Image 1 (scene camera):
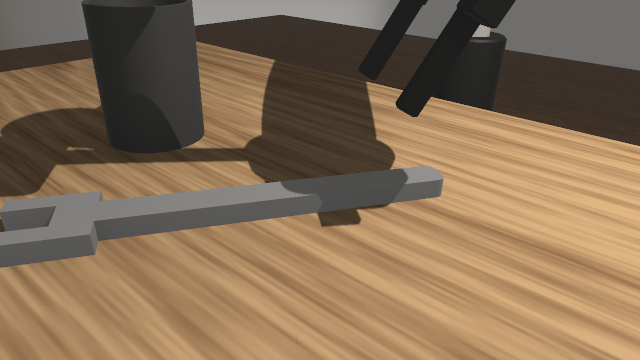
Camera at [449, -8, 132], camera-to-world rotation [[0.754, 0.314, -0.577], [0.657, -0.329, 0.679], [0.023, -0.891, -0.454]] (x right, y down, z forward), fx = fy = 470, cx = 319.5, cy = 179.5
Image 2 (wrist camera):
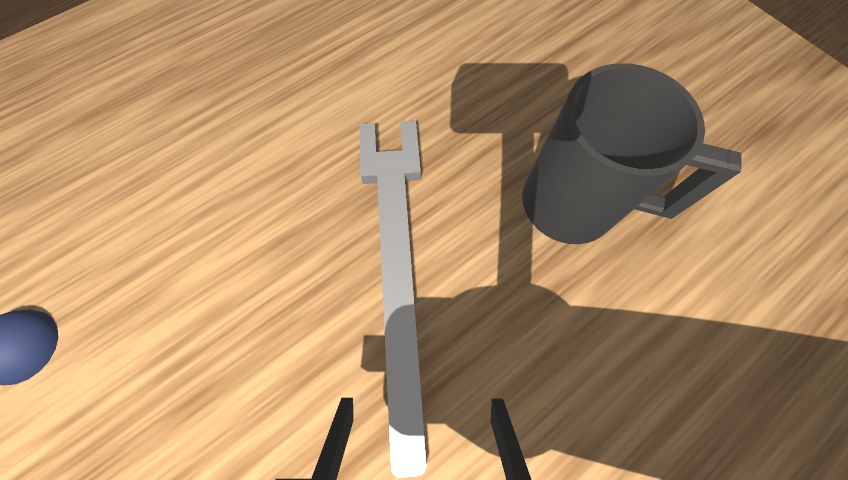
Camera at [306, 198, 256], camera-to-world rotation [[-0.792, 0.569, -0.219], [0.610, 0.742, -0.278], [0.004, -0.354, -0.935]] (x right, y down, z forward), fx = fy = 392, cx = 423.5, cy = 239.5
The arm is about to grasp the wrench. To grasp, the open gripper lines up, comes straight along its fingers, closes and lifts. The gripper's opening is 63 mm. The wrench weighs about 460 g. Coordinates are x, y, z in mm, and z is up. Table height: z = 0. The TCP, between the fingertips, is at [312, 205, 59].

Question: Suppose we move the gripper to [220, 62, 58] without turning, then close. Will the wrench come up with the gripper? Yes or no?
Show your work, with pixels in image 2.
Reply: Open fingertips: [347, 109] and [449, 110]
Their height above the table: 58 mm
Way in: clear.
Between the pads: nothing. They close 51 mm short of it.
Answer: No

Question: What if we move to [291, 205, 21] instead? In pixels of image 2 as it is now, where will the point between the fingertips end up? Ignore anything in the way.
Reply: [450, 381]

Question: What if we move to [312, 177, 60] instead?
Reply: [386, 357]

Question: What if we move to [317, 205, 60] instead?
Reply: [413, 415]

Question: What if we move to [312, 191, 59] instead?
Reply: [404, 382]
